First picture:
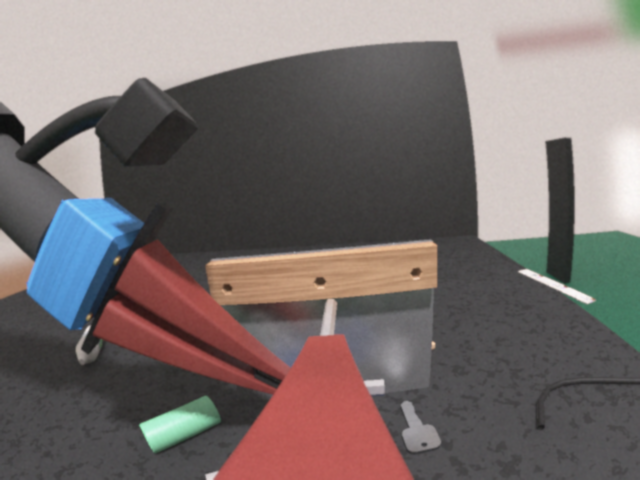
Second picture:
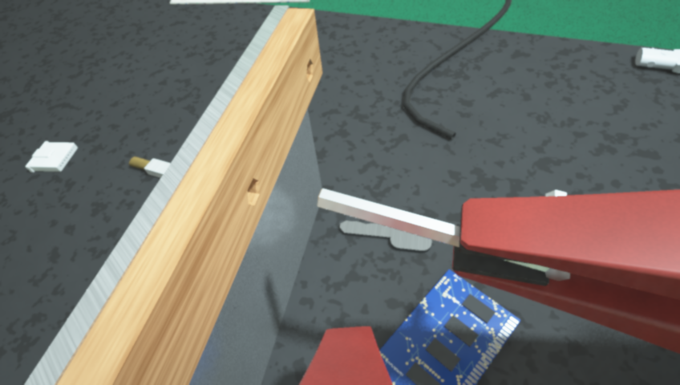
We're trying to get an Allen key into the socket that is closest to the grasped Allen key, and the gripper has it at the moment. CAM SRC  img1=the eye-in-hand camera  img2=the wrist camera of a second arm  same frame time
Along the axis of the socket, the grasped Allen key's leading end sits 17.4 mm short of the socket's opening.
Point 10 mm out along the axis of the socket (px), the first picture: (319, 288)
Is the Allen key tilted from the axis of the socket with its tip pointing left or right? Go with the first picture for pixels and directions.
Right
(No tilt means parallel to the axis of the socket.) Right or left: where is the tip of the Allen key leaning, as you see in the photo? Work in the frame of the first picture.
right
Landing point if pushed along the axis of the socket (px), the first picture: (331, 292)
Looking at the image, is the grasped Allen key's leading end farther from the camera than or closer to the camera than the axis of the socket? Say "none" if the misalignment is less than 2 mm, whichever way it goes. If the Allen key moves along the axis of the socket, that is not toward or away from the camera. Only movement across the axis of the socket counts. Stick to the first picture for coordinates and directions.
Farther
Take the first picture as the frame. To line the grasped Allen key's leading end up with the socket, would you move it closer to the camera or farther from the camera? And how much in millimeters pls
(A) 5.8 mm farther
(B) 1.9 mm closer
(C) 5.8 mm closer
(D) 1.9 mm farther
C
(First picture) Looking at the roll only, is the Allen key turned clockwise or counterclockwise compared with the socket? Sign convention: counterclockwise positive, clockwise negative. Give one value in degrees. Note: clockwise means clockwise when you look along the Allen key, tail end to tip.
1
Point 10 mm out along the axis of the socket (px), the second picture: (286, 196)
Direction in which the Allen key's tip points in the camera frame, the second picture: [-0.95, -0.27, 0.16]
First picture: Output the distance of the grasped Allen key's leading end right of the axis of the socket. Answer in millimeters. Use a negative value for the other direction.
7.0
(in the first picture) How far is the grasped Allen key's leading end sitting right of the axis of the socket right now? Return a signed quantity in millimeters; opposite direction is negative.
7.0
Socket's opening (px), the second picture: (253, 192)
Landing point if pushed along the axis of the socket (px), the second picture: (266, 190)
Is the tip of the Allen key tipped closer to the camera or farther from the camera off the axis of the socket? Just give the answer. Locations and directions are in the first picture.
Closer
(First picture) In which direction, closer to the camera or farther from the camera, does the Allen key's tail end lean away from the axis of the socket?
Farther
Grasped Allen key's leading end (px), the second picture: (319, 197)
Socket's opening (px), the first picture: (320, 282)
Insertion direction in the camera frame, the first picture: [0.05, -0.17, 0.98]
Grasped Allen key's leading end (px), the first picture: (331, 303)
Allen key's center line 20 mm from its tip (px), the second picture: (384, 215)
